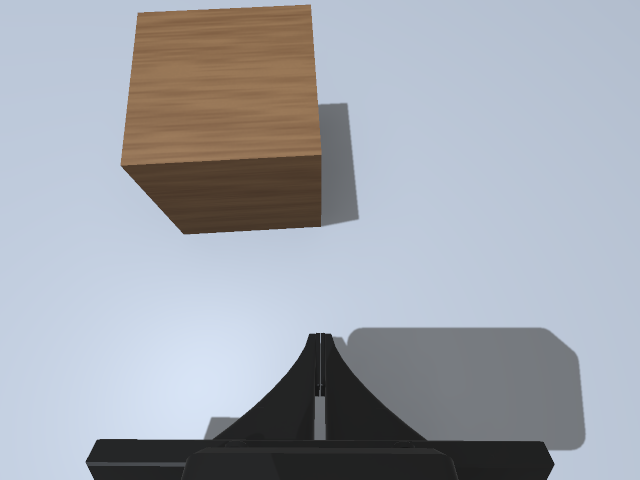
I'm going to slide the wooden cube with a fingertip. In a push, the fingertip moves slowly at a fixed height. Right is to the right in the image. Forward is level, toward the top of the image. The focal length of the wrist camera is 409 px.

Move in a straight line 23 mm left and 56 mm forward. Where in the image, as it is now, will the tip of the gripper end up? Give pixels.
[257, 183]

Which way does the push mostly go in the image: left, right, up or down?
up

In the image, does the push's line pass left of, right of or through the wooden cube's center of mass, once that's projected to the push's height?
Through it

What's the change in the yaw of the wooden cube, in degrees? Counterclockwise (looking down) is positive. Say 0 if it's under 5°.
0

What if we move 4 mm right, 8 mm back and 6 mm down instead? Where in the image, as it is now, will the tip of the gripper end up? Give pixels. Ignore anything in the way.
[332, 366]

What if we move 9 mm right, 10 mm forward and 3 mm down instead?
[347, 309]
